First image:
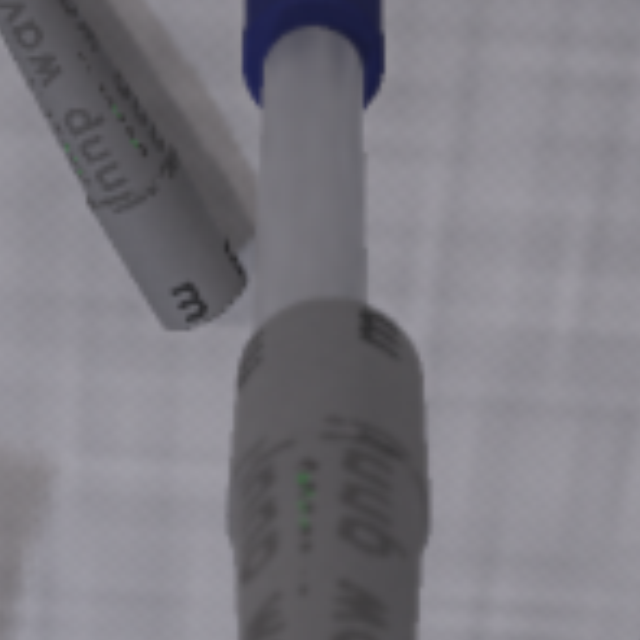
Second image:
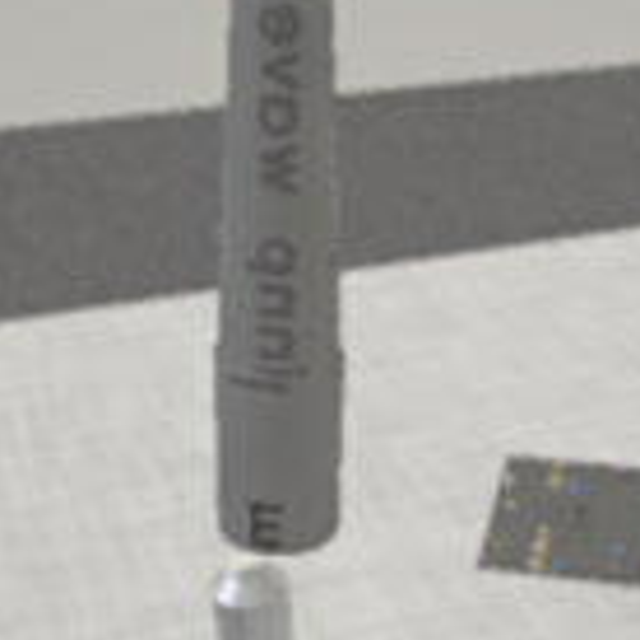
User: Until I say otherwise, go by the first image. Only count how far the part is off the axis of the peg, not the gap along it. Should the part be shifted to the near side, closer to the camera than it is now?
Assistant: No
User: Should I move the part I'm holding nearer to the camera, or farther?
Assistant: I should move it farther.
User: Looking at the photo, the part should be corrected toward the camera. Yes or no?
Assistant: No
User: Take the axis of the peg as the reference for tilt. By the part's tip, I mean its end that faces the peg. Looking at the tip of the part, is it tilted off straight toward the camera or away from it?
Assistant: Away
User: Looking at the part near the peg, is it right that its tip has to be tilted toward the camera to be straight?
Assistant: Yes
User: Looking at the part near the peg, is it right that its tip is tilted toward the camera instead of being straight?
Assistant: No
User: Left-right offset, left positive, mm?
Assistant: -1 mm
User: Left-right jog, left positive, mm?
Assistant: 1 mm
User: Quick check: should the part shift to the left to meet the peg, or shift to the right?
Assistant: It should shift to the left.
